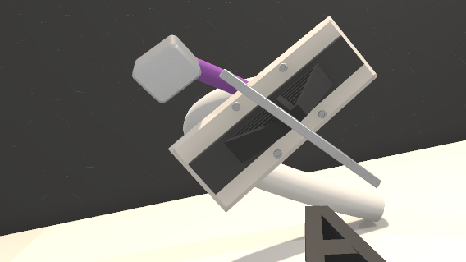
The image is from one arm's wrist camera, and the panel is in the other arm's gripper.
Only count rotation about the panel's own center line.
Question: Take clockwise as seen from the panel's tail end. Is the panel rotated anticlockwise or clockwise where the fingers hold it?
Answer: clockwise
